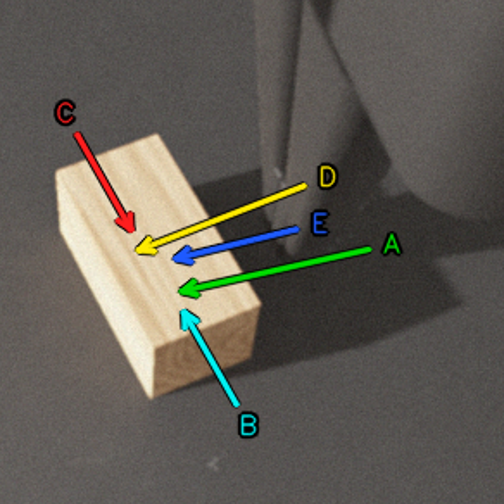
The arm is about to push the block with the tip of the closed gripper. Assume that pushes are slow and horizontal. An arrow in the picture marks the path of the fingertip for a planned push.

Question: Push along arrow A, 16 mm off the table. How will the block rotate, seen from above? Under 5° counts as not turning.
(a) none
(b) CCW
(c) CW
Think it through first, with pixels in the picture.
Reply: The push goes from [369, 249] to [182, 291].
In the picture, it goes mostly left.
The center of mass is at [154, 265]. Projected to the push's height, it's at [154, 257].
The push's line passes below the center of mass.
Pushing left, below the center of mass, turns it clockwise.
Answer: c
